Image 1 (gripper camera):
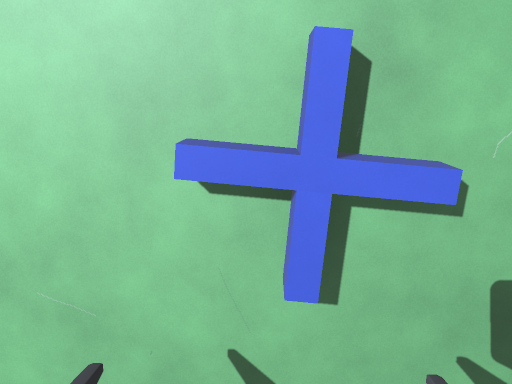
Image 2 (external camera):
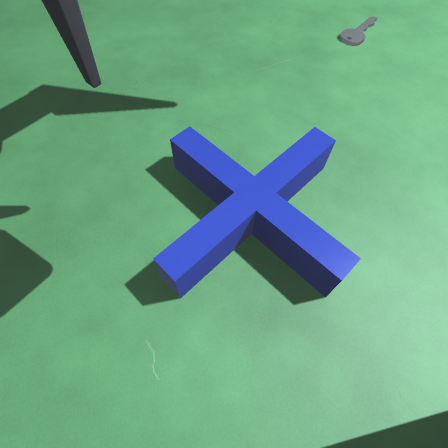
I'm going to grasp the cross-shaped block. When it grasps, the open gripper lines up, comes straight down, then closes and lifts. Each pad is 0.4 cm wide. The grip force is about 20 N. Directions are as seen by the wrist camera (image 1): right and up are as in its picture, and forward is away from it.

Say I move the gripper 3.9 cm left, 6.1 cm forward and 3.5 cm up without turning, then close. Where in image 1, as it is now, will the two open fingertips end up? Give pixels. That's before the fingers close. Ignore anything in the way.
(67, 242) and (292, 248)

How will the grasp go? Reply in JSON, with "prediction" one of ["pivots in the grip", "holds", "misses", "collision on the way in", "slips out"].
{"prediction": "collision on the way in"}

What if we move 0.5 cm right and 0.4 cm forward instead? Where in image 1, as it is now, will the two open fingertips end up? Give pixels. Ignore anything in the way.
(122, 363) and (437, 374)

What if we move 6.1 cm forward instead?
(148, 315) and (374, 322)
